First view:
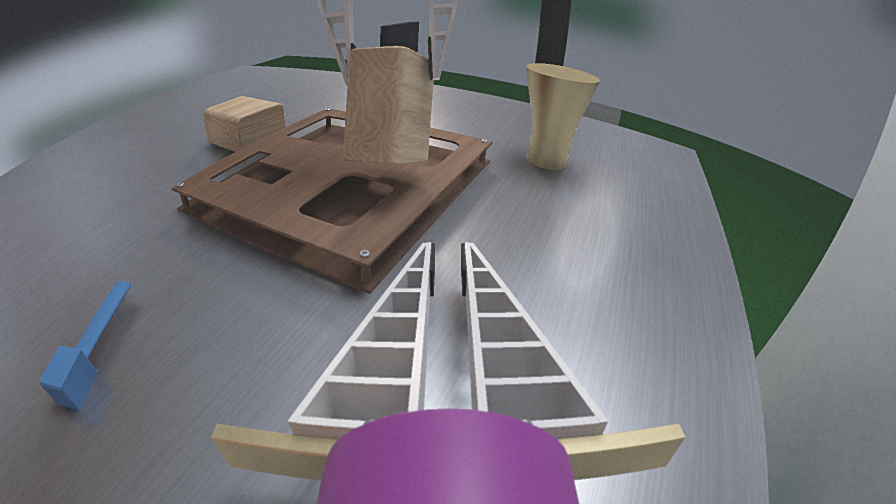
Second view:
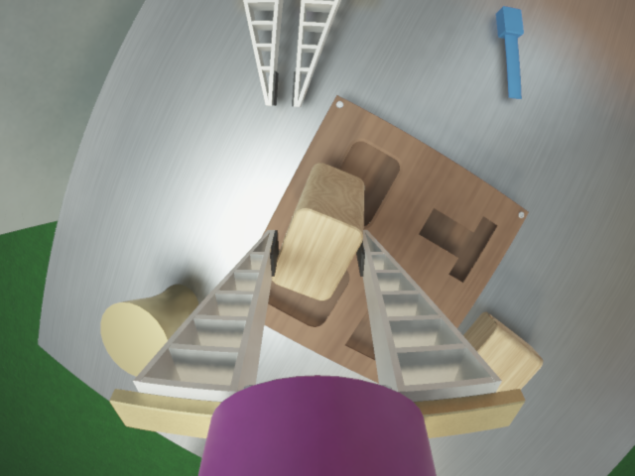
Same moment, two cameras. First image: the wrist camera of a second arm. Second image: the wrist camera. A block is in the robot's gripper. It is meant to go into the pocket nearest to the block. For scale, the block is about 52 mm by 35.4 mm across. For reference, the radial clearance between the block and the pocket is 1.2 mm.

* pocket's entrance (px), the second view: (361, 184)
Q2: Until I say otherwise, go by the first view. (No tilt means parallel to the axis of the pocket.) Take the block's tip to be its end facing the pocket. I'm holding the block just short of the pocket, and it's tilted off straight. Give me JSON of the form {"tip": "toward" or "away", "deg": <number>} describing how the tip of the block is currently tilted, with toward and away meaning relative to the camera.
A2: {"tip": "toward", "deg": 21.1}
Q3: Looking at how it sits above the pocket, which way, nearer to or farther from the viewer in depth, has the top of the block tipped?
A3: Away from the viewer
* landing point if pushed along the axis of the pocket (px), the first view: (387, 186)
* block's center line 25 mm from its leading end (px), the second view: (322, 222)
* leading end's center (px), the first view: (387, 160)
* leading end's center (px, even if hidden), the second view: (326, 203)
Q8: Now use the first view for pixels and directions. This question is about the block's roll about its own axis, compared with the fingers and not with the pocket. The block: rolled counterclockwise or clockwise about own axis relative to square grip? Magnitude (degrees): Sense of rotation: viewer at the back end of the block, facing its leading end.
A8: 21.1 degrees clockwise
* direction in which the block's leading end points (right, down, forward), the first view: [-0.07, 0.96, 0.27]
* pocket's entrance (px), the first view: (347, 196)
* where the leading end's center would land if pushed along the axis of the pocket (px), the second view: (328, 201)
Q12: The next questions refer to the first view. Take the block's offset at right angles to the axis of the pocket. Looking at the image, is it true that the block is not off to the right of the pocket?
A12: No
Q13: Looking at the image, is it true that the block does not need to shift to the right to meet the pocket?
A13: Yes
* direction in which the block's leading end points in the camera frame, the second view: [0.12, -0.53, 0.84]
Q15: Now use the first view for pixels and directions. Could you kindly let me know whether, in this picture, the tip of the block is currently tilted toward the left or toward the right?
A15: The tip is tilted toward the left.
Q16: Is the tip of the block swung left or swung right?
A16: It's swung left.
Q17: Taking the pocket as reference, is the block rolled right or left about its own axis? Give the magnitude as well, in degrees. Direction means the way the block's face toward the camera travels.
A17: 4.9 degrees right
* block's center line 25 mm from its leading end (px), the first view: (390, 118)
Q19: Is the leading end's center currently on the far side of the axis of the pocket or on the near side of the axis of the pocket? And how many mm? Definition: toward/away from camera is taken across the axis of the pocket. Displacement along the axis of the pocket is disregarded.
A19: 9.9 mm to the far side
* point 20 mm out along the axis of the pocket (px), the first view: (345, 165)
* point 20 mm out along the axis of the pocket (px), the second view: (362, 185)
